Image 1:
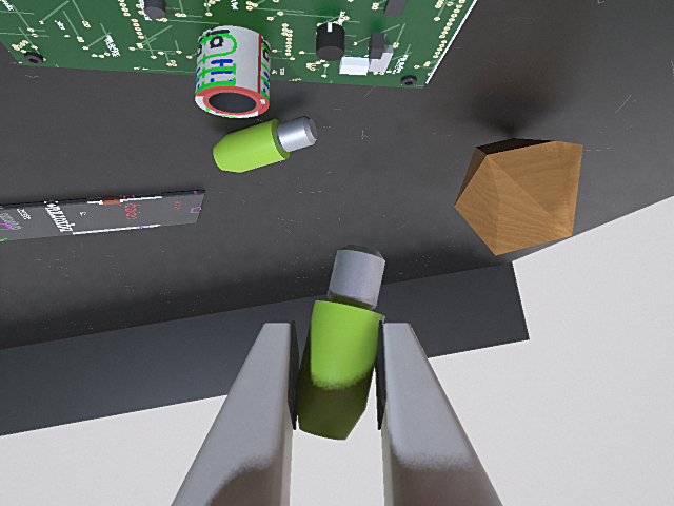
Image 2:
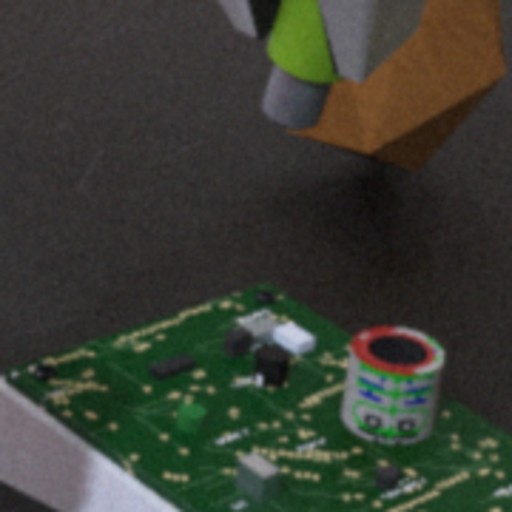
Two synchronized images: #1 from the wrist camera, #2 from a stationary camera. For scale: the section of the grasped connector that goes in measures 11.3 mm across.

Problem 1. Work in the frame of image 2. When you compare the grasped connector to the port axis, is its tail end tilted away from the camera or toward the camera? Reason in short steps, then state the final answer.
If it were straight, the grasped connector would be seen about 66° from end-on
It's seen about 58° from end-on
Its tail end leans 66 - 58 = 8° toward the camera, so its leading end points away from the camera
Answer: Toward

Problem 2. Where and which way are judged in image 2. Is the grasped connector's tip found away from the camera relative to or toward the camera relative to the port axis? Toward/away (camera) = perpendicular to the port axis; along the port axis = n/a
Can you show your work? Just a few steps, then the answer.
Image 2: leading end at x=289, y=118, port at x=397, y=350
Image 1: leading end at x=362, y=249, port at x=232, y=102
Let g be the gap along the axis, d the offset away from image 2's camera, and s the offset to the right in image 2
s ≈ -26.4 mm
In image 2 it looks 40.0 mm out along the axis: 0.87 g + 0.49 d + 0.02 s = 40.0
In image 1 it looks 30.5 mm across the axis (right is positive): 0.73 d - 0.68 s = 30.5
Solving: g = 36.9 mm, d = 17.2 mm
Answer: Away
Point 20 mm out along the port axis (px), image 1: x=229, y=181
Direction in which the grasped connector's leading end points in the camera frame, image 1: [0.22, -0.96, 0.18]
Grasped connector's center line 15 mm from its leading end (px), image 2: x=310, y=53
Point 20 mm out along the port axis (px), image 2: x=412, y=257
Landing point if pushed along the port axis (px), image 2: x=267, y=288
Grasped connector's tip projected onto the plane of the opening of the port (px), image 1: x=361, y=100

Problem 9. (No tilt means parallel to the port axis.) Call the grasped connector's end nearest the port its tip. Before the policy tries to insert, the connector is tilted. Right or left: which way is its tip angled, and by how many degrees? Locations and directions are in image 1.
Right, 13 degrees
